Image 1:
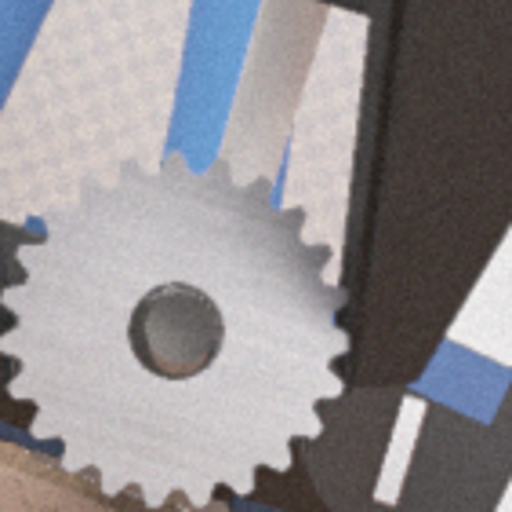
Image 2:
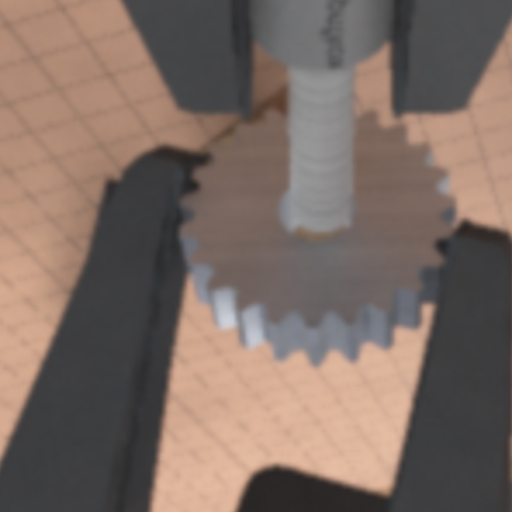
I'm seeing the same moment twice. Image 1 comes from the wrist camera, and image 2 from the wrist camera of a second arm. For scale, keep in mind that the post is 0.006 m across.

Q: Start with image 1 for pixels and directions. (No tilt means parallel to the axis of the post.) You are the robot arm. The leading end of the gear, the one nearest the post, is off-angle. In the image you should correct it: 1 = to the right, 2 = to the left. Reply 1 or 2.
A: 1

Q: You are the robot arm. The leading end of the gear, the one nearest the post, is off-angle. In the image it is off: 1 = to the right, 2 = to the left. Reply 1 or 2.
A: 2

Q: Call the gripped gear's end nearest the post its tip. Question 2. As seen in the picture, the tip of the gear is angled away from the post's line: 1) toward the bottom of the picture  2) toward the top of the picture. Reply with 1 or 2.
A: 2

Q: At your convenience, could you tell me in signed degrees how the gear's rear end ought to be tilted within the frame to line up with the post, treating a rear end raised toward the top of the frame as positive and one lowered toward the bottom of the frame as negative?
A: +3°

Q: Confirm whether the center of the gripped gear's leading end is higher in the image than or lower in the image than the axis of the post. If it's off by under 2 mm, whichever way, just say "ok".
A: ok

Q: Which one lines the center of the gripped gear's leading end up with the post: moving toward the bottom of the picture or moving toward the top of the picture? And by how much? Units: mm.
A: up, 0.6 mm

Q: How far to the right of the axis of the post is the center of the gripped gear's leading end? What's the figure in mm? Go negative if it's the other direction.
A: -0.6
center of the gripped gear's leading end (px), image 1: [173, 333]
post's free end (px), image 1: [180, 328]
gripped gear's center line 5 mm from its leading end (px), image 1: [175, 332]
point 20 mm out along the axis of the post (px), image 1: [181, 306]
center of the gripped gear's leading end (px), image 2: [317, 208]
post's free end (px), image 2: [321, 208]
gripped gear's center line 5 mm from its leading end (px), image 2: [319, 236]
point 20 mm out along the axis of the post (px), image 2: [321, 316]
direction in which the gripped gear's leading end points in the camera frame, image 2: [-0.05, -0.57, -0.82]
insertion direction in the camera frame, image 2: [0.00, -0.60, -0.80]
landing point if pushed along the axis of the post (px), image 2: [317, 202]
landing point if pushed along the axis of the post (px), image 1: [173, 334]
